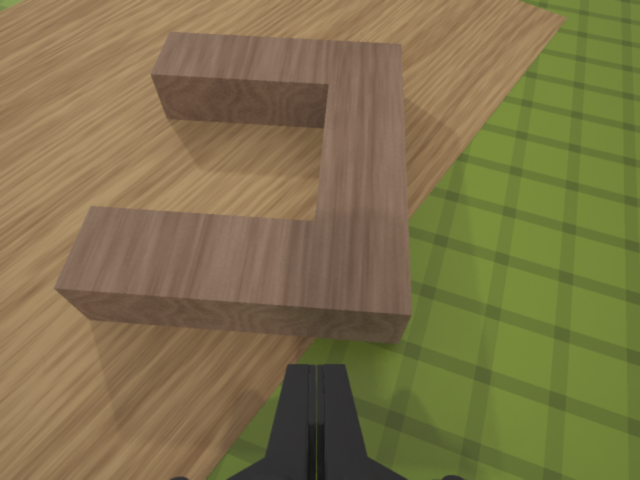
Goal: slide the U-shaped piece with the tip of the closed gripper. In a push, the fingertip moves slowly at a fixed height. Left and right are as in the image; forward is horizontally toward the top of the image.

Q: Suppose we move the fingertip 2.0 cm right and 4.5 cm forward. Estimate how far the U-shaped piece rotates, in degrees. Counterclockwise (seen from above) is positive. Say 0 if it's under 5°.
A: 12

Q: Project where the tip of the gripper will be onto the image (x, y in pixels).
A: (381, 245)

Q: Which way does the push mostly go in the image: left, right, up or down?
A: up
